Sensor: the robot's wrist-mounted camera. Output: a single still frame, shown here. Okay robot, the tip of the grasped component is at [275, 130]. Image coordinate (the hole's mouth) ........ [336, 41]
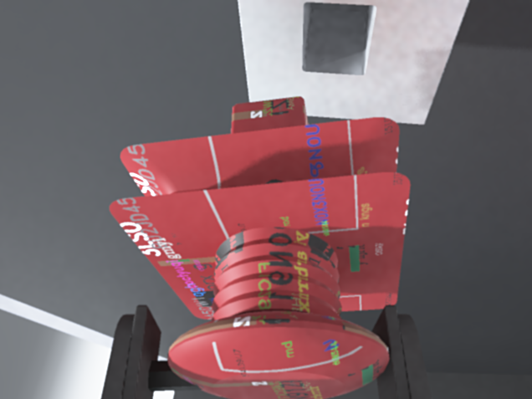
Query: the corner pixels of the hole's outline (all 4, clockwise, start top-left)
[303, 1], [377, 5], [364, 75], [302, 71]

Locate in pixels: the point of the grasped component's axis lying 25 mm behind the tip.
[276, 216]

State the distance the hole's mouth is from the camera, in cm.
13.3 cm

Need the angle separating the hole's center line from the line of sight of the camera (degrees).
43

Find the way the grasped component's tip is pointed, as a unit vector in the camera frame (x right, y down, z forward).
[0.00, -0.83, 0.56]

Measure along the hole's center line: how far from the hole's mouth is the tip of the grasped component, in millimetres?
23 mm

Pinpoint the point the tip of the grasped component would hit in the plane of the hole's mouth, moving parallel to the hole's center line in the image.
[285, 62]

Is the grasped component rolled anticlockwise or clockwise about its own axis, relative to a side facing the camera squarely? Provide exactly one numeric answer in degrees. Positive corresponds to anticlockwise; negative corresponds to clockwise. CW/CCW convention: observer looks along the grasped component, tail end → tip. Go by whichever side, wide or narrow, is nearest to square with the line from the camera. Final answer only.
9

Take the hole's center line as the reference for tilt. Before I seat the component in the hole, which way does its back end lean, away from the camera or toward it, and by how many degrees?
Toward the camera, by 5 degrees.

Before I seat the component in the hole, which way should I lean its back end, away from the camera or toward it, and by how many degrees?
Away from the camera, by 5 degrees.

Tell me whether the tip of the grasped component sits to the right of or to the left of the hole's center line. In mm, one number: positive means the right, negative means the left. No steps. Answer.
-12

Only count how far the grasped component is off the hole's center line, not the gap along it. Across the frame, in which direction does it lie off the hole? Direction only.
left

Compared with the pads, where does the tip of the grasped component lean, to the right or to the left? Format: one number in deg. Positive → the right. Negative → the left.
0

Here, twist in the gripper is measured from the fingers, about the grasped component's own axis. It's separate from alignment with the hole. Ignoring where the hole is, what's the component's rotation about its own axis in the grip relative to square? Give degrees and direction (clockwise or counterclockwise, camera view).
10° counterclockwise

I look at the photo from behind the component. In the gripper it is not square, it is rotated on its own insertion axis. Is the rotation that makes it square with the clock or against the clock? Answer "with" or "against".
with

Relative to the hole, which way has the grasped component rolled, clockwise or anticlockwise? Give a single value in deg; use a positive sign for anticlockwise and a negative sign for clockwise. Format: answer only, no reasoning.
7

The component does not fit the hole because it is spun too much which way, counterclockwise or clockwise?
counterclockwise

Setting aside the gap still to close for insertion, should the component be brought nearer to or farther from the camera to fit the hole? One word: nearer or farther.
nearer

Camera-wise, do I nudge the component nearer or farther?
nearer
